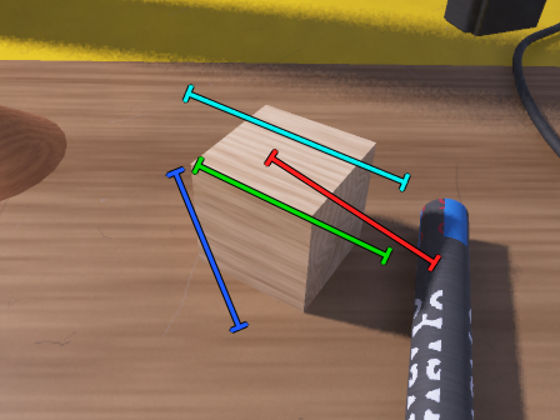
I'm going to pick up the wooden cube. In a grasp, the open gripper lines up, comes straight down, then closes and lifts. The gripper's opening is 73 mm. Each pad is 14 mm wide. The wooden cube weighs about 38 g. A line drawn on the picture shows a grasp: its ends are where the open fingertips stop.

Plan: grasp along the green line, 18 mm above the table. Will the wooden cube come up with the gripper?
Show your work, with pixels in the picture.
Open fingertips: (198, 165) and (386, 255)
Way in: clear.
The fingers overlap it by 21 mm from their tips.
Width at the pads: 40 mm
Once gripped, the pads press on it head-on.
Weight: about 38 g
Center of mass: (283, 204), 1 mm horizontally from the middle of where it's gripped
The pads can hold that.
Answer: Yes.
